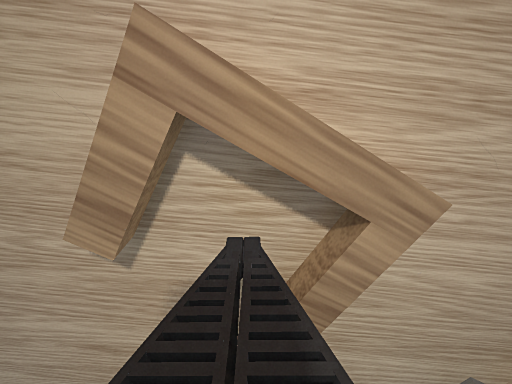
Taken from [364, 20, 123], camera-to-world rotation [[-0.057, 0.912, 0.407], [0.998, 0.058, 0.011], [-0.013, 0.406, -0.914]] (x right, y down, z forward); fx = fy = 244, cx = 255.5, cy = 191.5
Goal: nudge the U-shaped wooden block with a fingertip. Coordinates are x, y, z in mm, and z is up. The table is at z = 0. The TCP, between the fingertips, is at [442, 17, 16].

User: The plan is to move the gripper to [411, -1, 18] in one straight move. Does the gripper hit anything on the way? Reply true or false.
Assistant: false
